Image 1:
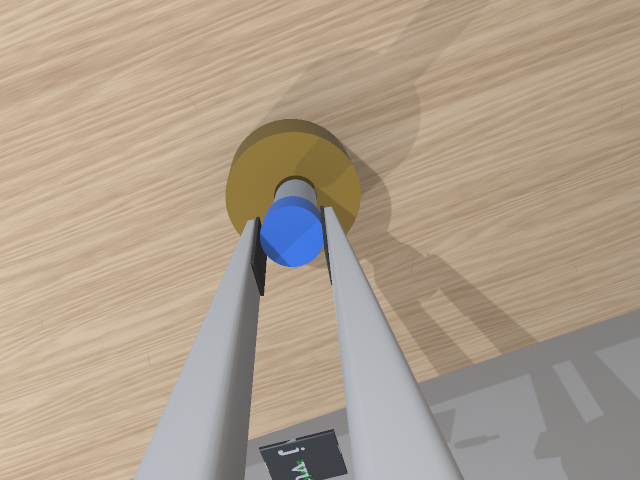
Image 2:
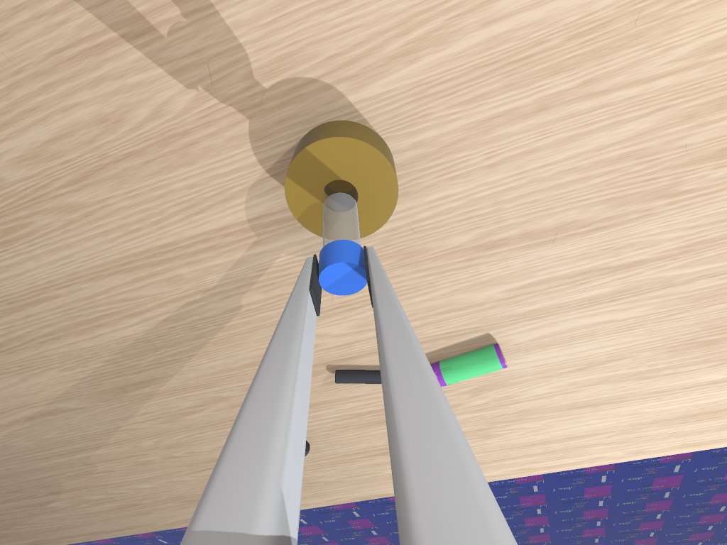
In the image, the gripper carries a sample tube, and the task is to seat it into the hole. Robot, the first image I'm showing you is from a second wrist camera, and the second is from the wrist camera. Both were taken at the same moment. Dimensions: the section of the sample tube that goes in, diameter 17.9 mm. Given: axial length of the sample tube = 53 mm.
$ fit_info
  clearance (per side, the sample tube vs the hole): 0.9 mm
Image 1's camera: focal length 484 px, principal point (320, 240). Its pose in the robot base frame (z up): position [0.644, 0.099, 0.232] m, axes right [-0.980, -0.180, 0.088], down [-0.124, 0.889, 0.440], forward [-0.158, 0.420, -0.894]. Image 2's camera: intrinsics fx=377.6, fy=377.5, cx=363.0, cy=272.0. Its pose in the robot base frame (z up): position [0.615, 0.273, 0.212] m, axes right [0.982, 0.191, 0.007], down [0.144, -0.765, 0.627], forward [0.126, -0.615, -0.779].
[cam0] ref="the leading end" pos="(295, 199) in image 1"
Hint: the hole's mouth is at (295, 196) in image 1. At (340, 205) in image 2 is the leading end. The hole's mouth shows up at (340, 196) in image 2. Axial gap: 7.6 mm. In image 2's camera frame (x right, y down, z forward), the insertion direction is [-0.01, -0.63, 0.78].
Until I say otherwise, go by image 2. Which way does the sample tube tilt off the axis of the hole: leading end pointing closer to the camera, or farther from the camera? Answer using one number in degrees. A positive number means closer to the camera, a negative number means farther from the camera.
7
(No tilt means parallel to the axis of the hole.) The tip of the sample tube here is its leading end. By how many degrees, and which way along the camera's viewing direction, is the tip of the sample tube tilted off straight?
7° toward the camera
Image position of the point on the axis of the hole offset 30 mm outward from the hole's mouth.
(337, 225)
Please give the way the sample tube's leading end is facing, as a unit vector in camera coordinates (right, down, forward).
[-0.07, -0.72, 0.69]
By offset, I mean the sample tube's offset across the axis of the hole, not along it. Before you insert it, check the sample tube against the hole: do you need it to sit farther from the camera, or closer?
Closer
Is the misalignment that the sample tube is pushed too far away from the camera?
Yes
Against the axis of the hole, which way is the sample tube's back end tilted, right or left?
right
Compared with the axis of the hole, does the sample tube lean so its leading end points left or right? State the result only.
left
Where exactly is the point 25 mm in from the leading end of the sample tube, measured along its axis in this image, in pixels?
(341, 236)
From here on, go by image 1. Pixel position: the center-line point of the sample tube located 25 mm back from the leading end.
(294, 214)
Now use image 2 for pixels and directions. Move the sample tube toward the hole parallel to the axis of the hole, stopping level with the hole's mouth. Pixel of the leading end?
(340, 198)
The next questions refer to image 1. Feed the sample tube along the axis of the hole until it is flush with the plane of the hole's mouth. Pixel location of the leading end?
(295, 193)
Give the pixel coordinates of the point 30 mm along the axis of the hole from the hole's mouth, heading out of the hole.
(299, 223)
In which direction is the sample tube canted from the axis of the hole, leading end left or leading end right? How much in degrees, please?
3° right
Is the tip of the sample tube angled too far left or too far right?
Too far right
